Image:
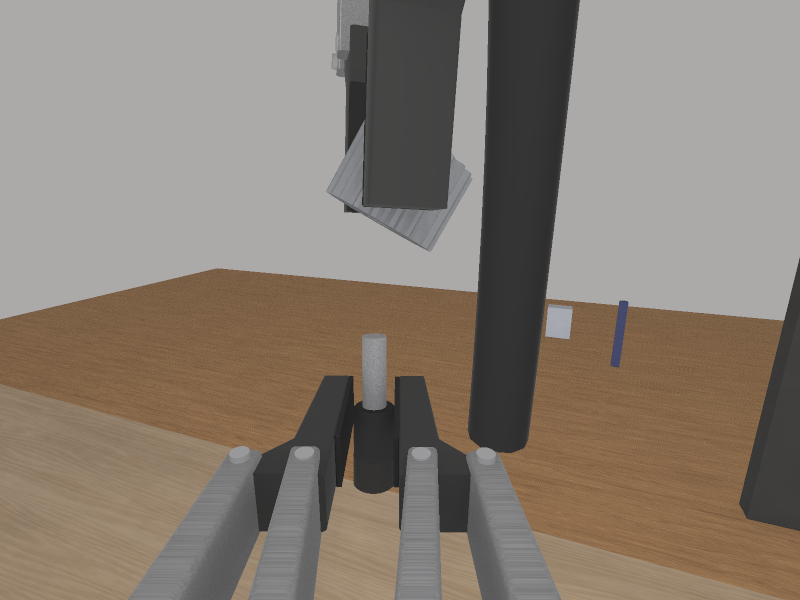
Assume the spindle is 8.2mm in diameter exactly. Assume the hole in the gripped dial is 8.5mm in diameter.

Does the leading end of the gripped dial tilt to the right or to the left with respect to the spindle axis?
Left
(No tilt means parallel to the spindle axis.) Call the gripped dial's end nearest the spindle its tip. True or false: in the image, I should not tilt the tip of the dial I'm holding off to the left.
True
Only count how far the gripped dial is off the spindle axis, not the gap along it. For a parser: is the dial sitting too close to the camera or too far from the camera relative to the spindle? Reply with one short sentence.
It is too close to the camera.
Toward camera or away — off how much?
30 mm toward the camera.
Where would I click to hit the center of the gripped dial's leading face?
(379,222)
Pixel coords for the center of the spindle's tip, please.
(374,336)
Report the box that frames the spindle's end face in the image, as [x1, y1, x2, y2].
[362, 333, 386, 338]
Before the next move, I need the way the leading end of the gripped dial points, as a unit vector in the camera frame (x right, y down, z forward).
[-0.50, 0.86, 0.10]
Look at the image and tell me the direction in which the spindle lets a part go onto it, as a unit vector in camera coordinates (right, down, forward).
[-0.01, 0.99, 0.12]
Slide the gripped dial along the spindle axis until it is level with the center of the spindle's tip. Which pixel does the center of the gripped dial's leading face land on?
(378,358)
